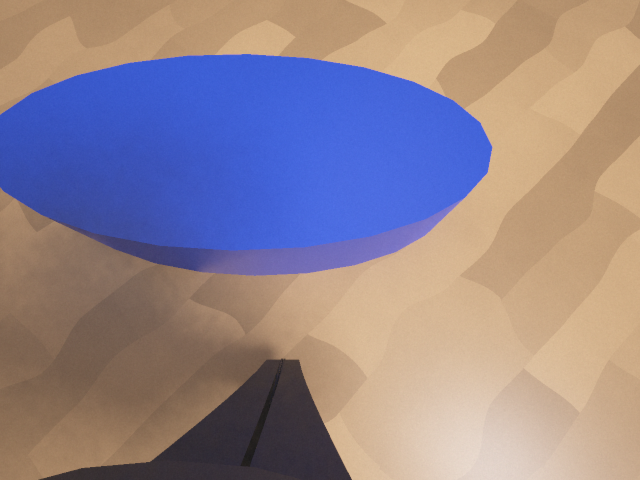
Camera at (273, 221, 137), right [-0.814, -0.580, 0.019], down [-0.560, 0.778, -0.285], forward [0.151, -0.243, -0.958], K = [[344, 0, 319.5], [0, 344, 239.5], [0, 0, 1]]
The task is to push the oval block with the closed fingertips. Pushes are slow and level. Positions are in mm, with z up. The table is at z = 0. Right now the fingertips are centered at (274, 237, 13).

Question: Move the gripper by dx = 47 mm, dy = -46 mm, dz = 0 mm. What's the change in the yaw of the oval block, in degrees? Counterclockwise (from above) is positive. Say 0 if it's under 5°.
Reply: 0

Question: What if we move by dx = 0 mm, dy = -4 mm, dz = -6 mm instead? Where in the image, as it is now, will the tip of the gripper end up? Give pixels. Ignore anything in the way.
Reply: (290, 372)
